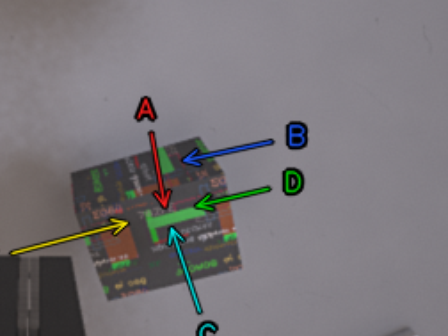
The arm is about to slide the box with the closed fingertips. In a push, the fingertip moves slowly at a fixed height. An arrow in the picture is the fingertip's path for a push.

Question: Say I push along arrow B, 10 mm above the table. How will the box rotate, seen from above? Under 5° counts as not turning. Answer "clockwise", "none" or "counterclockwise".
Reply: counterclockwise
